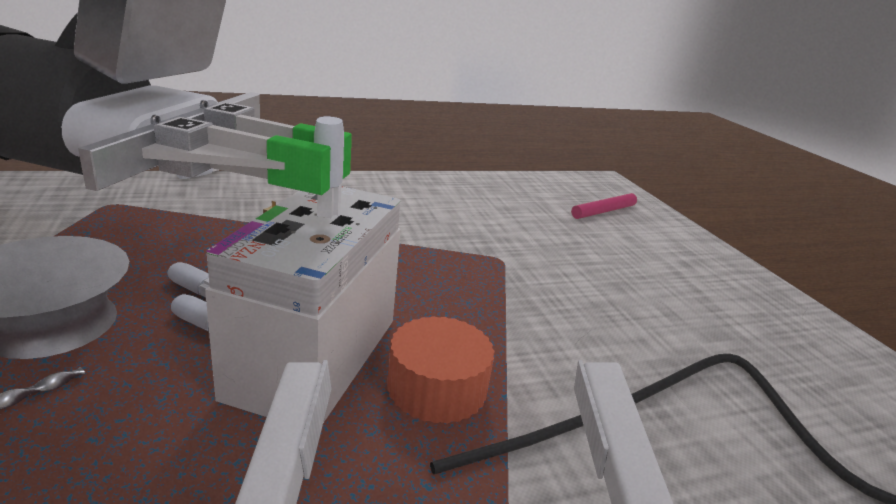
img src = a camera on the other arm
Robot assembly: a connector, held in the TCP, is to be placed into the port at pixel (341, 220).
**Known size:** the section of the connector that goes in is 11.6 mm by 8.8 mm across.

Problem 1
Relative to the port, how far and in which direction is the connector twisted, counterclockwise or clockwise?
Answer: It's twisted 12° counterclockwise.

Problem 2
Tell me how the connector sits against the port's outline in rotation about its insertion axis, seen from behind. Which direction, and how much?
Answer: Counterclockwise, 12 degrees

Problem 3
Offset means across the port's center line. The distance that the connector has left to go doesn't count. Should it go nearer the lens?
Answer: No

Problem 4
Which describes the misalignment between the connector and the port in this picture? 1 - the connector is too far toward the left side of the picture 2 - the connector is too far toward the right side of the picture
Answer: 1

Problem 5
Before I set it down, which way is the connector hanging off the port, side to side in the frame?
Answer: Left

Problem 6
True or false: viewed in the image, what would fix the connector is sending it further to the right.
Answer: True
